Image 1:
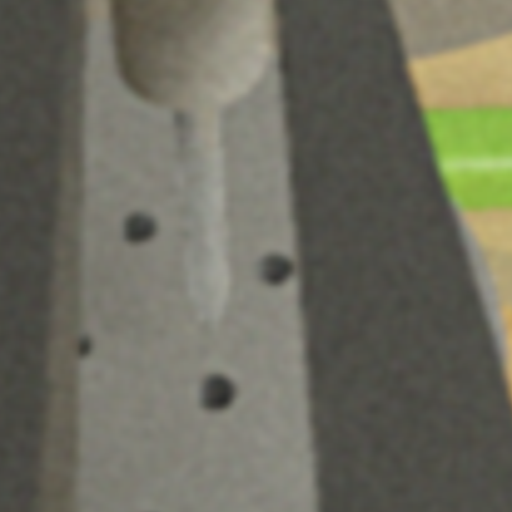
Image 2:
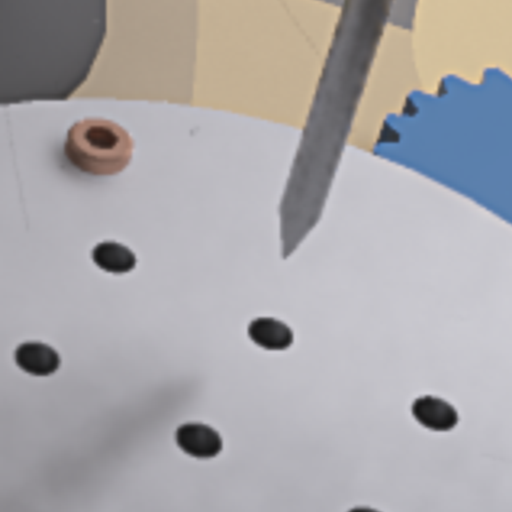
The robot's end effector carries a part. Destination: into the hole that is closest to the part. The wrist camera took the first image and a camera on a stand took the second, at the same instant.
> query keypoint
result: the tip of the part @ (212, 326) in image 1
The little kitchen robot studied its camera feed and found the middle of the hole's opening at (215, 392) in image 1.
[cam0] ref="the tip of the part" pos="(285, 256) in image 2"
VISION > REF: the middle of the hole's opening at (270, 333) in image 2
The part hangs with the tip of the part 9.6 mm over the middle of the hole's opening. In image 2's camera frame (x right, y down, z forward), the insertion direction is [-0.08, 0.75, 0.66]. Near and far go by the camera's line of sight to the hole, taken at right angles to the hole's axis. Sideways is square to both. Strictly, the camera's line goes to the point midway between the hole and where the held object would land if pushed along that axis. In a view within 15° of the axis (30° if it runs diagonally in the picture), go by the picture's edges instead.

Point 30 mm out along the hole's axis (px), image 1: (200, 197)
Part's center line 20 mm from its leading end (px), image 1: (201, 191)
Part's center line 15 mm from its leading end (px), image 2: (325, 132)
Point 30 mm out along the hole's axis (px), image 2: (352, 88)
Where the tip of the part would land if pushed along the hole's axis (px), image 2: (260, 331)
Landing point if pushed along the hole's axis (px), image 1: (216, 384)

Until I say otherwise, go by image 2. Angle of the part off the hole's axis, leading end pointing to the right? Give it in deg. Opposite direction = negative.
0

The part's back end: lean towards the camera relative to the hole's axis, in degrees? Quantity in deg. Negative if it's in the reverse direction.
0

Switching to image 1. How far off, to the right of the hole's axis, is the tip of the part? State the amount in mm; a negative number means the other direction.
0.1
